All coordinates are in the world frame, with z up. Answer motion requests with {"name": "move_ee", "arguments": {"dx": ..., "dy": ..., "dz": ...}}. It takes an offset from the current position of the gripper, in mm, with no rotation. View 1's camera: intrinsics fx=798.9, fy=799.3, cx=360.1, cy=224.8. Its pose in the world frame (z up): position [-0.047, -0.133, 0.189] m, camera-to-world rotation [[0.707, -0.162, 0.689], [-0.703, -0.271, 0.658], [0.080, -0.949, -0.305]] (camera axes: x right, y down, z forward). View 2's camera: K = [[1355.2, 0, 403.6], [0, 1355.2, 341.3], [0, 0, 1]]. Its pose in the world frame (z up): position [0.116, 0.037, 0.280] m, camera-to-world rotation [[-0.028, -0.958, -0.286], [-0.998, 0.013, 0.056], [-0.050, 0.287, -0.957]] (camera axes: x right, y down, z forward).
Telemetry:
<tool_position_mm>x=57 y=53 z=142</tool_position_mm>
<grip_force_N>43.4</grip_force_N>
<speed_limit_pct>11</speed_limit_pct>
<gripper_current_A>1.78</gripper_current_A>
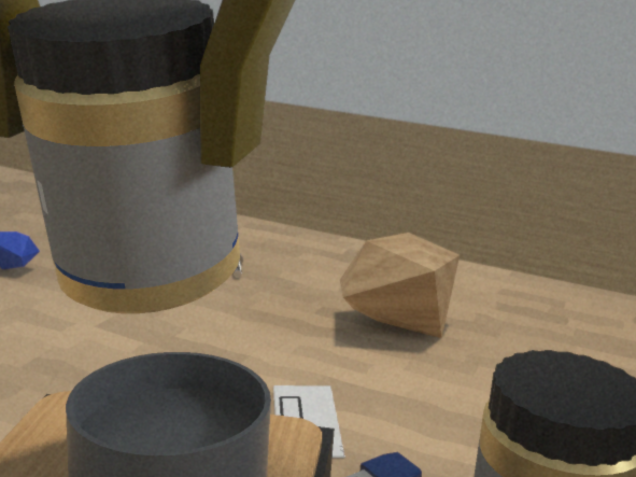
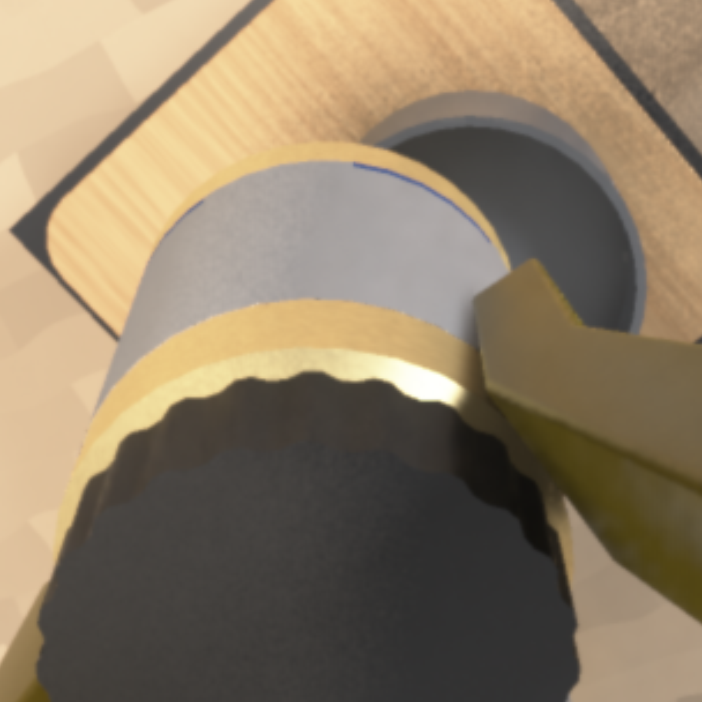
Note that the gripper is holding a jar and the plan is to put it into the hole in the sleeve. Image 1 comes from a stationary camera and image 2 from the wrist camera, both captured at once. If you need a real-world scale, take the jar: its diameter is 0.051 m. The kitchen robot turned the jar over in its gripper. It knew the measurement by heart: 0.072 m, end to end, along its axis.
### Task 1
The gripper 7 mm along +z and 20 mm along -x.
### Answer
{"name": "move_ee", "arguments": {"dx": -20, "dy": 0, "dz": 7}}
